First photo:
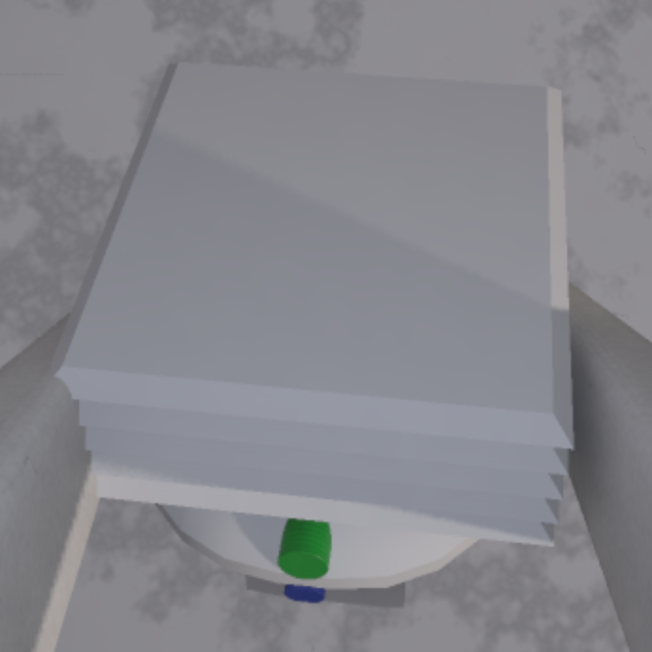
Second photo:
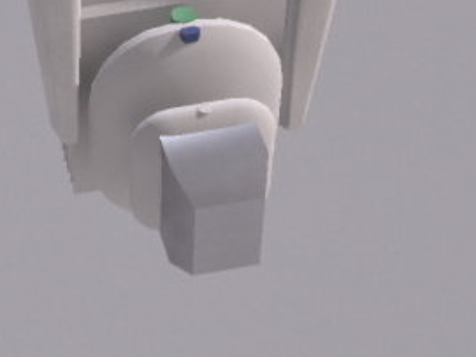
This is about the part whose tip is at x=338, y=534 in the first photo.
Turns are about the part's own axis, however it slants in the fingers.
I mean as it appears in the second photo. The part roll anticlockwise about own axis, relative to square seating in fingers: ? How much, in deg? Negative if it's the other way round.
+8

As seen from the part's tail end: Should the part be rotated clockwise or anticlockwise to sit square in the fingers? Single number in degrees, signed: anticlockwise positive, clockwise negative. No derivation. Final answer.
+8

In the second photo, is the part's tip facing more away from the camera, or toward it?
toward
